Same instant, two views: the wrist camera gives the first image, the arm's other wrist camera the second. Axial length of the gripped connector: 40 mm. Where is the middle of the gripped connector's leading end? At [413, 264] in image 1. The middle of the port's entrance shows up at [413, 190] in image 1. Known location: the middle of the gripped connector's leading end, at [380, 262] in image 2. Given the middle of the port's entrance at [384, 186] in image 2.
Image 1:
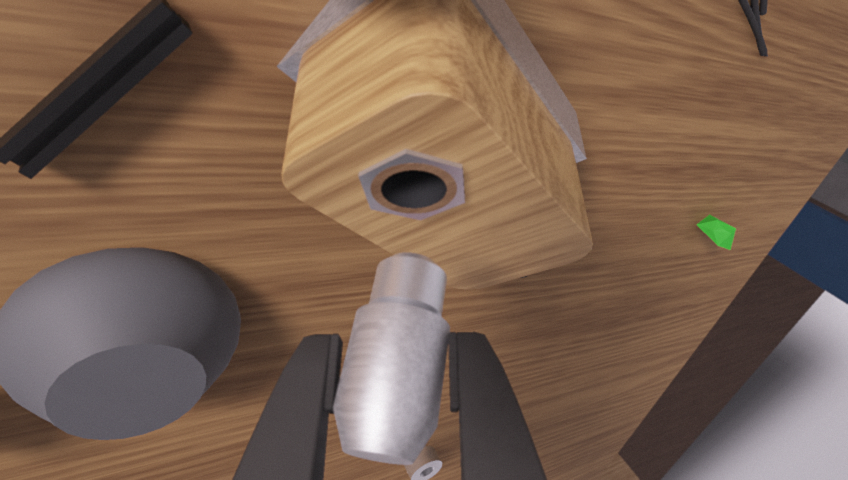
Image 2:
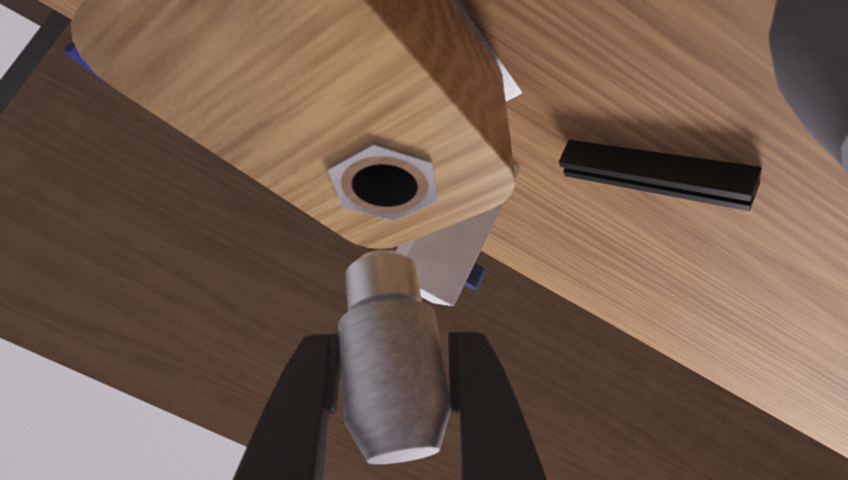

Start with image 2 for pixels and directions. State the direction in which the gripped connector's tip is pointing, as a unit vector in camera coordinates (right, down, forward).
[-0.15, -0.84, 0.52]
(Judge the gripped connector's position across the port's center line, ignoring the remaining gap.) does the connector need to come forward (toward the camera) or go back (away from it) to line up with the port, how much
forward, 1.0 mm
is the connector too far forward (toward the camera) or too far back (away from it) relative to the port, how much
too far back, 1.0 mm
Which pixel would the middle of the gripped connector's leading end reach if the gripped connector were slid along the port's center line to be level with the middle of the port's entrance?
[385, 189]
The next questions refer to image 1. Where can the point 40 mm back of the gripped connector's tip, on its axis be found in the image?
[378, 454]
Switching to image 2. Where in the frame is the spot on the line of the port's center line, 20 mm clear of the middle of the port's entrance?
[379, 255]
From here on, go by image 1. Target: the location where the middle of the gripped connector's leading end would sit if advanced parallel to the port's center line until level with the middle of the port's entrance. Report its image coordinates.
[413, 187]
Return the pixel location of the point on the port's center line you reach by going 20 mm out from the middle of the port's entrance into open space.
[414, 261]
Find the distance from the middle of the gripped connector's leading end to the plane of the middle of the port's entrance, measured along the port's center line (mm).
21.3 mm
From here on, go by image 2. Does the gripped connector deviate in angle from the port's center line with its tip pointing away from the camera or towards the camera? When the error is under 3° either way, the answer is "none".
none
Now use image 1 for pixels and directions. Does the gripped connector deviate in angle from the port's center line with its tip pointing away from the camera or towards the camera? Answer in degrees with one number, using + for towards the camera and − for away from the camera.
-1
